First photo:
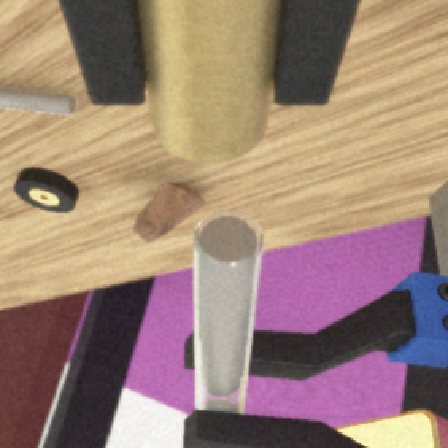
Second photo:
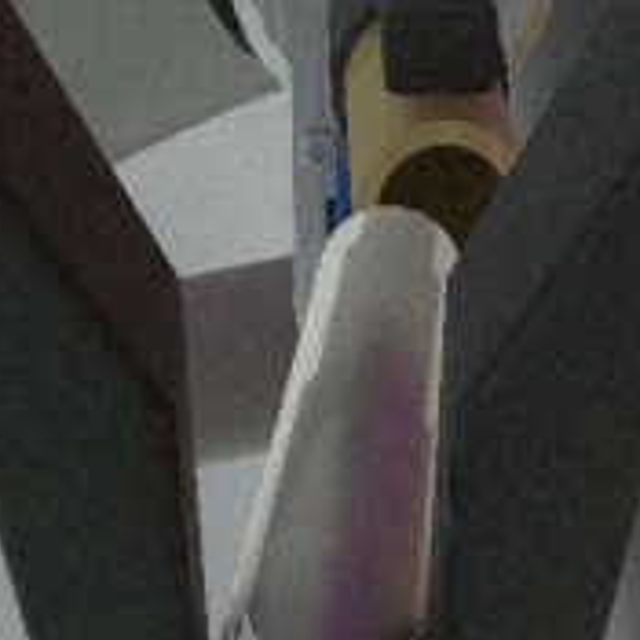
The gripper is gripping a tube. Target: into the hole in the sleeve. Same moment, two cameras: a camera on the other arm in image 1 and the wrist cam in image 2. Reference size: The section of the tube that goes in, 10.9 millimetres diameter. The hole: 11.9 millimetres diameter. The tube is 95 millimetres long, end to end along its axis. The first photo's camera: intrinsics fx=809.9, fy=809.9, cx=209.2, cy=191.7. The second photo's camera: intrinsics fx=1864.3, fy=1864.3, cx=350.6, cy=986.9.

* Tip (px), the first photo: (228, 235)
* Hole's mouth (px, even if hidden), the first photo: (209, 114)
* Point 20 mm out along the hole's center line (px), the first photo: (209, 191)
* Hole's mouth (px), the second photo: (443, 216)
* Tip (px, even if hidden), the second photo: (390, 276)
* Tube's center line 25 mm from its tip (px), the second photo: (367, 407)
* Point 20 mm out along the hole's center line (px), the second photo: (458, 296)
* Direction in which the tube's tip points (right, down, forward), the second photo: [0.08, -0.64, 0.77]
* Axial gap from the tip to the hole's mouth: 23.9 mm
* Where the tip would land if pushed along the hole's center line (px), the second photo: (381, 182)
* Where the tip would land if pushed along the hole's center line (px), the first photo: (232, 148)
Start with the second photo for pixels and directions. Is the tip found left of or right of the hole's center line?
Left
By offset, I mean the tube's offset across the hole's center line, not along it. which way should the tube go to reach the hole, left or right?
right
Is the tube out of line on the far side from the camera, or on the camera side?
On the camera side, 3.8 mm.
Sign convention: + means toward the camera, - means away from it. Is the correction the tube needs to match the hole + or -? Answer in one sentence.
The correction is -.
